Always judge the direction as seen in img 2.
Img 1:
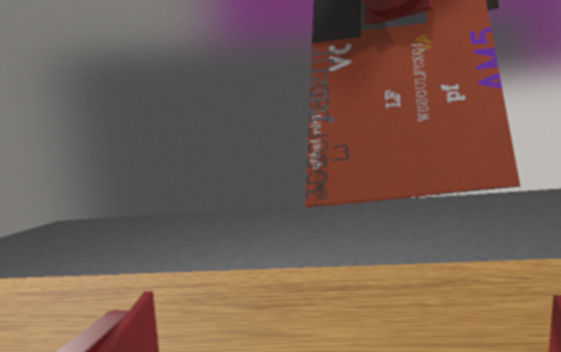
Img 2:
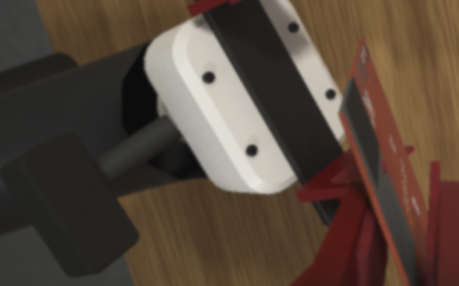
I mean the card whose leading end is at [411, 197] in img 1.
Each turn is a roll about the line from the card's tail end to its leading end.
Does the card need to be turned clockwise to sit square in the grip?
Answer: Yes
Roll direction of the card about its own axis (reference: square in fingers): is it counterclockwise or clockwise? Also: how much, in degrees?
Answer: Counterclockwise, 20°
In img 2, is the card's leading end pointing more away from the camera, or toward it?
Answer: Away
